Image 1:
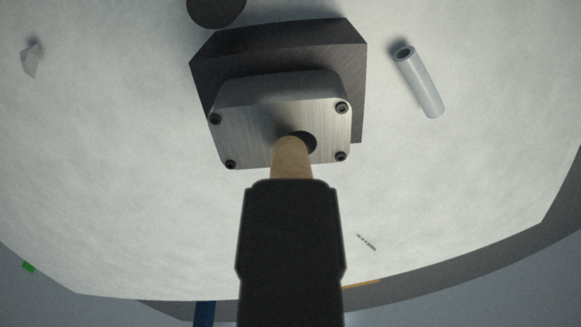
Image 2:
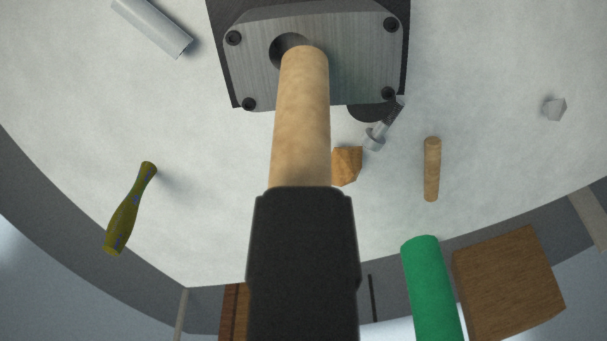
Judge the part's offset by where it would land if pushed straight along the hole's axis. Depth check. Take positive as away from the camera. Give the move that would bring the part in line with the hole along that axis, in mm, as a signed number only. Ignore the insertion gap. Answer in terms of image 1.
+0.9

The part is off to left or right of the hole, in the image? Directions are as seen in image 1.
Left

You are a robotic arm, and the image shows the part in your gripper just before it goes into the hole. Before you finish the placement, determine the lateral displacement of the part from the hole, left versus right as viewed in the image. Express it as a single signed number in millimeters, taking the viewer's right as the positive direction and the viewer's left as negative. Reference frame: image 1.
-5.8 mm

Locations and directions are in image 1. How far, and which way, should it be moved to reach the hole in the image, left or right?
5.8 mm right

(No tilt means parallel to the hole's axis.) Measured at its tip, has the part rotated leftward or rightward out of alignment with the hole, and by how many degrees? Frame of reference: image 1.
Leftward, 2°

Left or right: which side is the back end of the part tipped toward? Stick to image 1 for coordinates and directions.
Right

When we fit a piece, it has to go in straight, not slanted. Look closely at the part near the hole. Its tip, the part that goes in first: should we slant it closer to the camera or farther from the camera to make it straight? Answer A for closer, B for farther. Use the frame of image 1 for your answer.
A

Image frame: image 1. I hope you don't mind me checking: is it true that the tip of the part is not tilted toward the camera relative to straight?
Yes

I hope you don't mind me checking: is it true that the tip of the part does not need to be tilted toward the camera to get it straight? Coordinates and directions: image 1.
No
